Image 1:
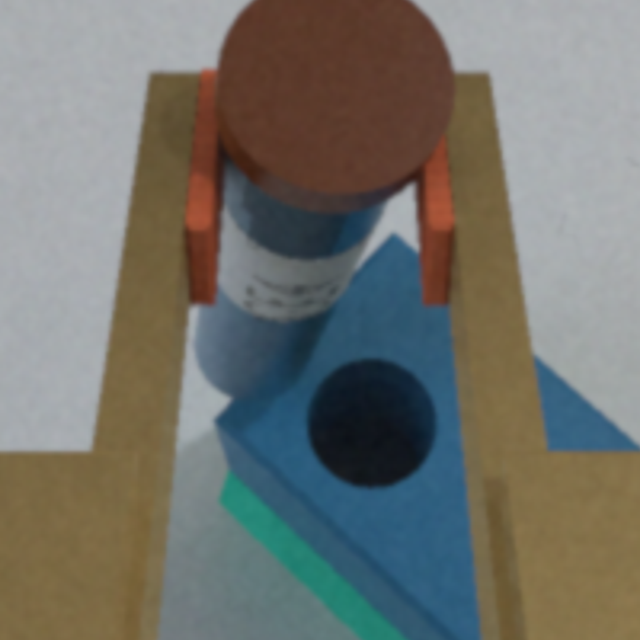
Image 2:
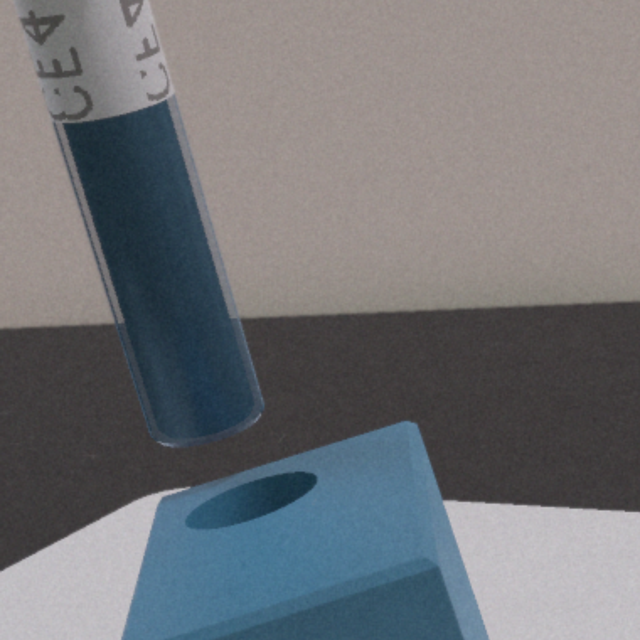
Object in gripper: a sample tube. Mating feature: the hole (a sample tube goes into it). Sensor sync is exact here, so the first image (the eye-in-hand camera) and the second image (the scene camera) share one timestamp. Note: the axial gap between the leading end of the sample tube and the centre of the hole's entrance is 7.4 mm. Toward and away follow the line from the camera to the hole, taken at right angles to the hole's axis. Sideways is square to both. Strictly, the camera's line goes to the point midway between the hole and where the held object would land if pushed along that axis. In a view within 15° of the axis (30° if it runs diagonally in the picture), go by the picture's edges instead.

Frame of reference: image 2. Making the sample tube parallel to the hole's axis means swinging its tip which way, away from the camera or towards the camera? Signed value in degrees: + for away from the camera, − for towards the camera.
-5

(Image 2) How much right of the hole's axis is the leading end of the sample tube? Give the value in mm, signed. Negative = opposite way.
-1.9

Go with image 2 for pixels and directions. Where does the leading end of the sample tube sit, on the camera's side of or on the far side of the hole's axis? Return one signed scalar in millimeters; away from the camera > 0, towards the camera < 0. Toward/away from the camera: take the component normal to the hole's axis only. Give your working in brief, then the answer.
Tip at (209, 425), hole at (251, 500)
Gap along the axis ≈ 7.4 mm
Pushed straight in, it lands at (226, 471)
Its miss has a component of 35.6 px away from the camera
Scale that way ≈ 1.83 px/mm
Offset = 35.6 / 1.83 = 19.5 mm
=> 19.5

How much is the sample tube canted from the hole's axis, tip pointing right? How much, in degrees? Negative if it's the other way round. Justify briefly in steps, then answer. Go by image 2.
Tip at (209, 425)
50 mm back along its center line: (110, 94)
If it were straight, that would be at (87, 96)
The difference has a component of 22.1 px right
At about 7.52 px/mm, that's 22.1 / 7.52 = 2.9 mm
Its back end leans asin(2.9 / 50) = 3° that way, so its tip points left
=> -3
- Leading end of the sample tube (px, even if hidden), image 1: (252, 345)
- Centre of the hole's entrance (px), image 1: (371, 422)
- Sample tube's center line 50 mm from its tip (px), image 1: (284, 244)
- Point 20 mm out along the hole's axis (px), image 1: (376, 394)
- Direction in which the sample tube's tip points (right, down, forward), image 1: [-0.11, 0.34, 0.93]
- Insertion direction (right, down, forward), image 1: [0.00, 0.35, 0.94]
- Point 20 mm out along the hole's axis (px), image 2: (202, 367)
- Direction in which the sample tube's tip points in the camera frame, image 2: [0.16, 0.91, 0.38]
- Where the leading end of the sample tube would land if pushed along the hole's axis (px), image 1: (254, 356)
